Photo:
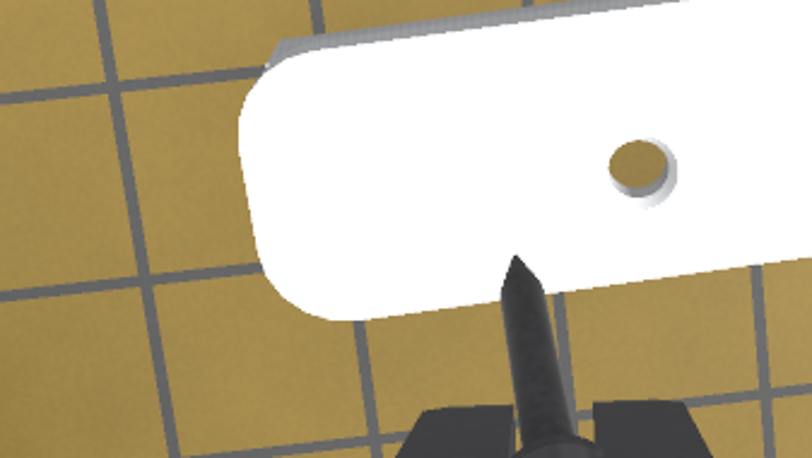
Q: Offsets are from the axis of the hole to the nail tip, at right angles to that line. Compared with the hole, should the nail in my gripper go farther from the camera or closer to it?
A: It should go closer to the camera.
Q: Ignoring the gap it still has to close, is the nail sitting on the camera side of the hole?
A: No
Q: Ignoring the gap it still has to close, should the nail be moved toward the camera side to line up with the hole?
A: Yes
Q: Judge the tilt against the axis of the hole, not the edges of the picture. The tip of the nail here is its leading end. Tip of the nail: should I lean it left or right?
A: Right.
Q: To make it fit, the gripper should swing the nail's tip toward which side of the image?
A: Right
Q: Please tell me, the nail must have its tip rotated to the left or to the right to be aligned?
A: To the right.
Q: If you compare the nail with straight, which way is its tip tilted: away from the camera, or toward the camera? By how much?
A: Toward the camera, 3.5 degrees
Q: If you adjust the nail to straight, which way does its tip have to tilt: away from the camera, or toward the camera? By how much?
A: Away from the camera, 3.5 degrees
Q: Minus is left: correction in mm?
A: 14.2 mm
